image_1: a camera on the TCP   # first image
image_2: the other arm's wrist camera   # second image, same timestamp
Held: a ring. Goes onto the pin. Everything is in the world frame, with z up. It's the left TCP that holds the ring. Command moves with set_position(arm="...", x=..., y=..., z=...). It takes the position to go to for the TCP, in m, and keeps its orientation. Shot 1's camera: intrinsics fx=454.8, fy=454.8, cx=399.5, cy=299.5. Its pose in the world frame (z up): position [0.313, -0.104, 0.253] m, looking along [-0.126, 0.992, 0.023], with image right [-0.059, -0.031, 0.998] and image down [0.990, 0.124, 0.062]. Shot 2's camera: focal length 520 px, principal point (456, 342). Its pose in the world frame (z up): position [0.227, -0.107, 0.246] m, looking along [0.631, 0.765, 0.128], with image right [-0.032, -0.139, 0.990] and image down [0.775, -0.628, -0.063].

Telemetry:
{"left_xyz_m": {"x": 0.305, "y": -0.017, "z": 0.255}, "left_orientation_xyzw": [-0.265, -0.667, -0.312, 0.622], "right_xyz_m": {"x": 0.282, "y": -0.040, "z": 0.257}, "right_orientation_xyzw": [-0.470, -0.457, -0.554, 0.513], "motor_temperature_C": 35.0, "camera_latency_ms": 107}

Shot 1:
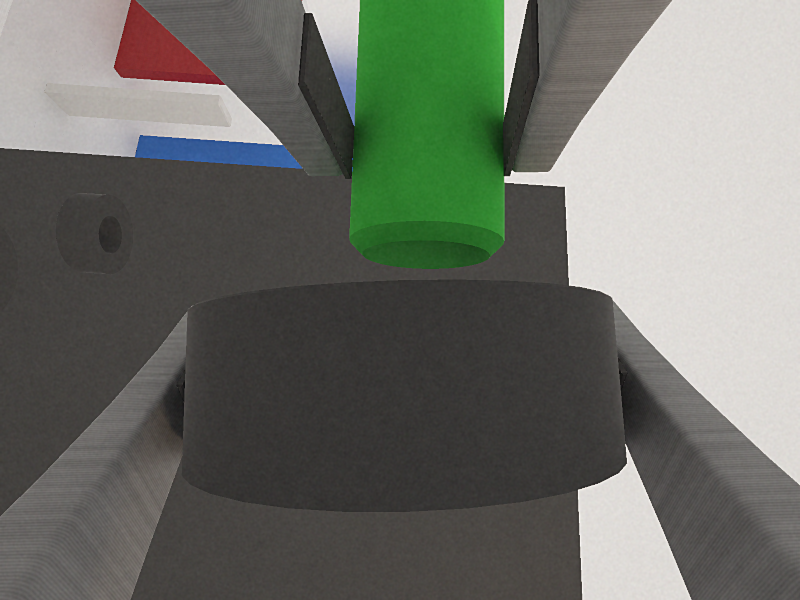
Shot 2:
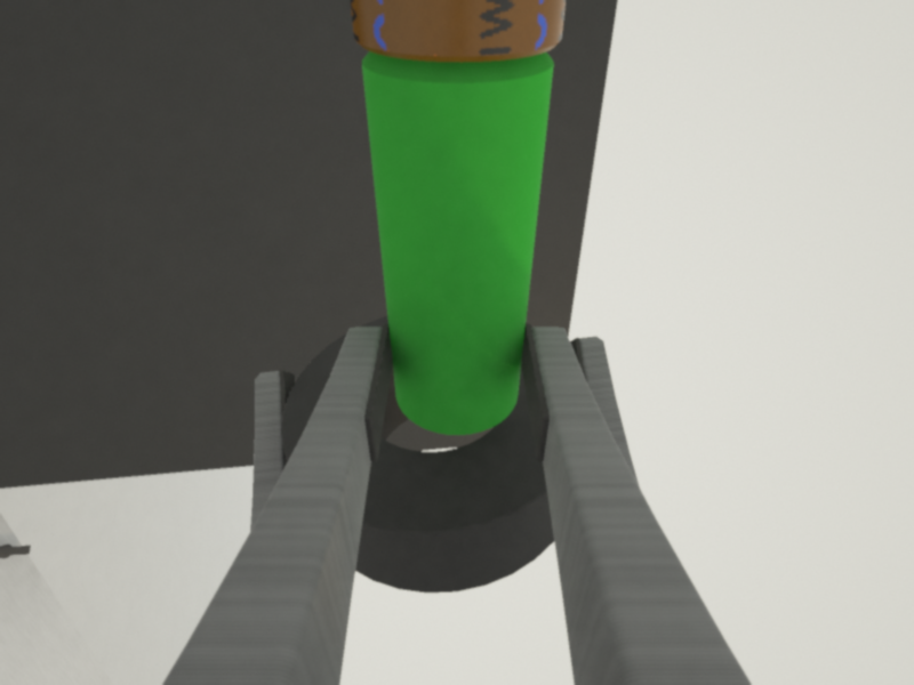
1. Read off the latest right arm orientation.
[-0.470, -0.457, -0.554, 0.513]
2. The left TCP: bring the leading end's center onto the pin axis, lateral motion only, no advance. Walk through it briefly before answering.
Now at {"x": 0.305, "y": -0.017, "z": 0.255}
Move by {"x": 0.000, "y": -0.009, "z": 0.003}
x: 0.305 + 0.000 = 0.305
y: -0.017 - 0.009 = -0.026
z: 0.255 + 0.003 = 0.258
=> set_position(arm="left", x=0.305, y=-0.026, z=0.258)
